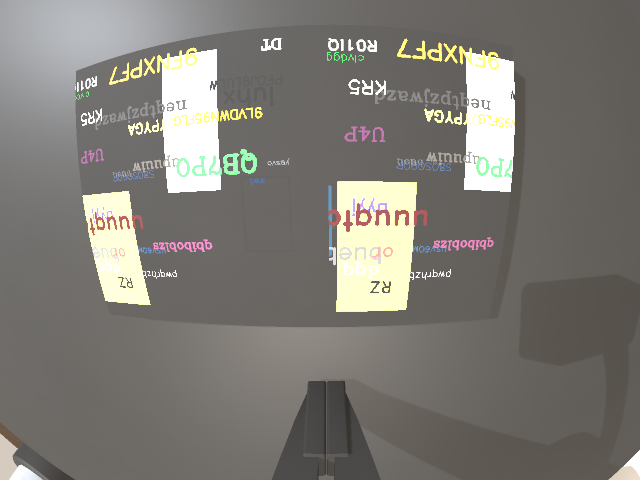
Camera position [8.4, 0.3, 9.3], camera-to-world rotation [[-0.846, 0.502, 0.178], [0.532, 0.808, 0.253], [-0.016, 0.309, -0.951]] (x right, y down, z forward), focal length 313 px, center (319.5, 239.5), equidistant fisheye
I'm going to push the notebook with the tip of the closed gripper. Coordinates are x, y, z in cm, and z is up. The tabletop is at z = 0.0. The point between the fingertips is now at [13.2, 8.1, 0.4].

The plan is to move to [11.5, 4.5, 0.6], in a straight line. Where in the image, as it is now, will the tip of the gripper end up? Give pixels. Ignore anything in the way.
[312, 311]

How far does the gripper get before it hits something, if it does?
About 3.1 cm

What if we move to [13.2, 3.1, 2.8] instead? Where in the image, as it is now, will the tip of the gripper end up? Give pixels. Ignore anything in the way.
[228, 341]

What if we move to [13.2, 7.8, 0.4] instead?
[322, 388]

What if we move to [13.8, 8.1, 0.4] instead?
[312, 398]
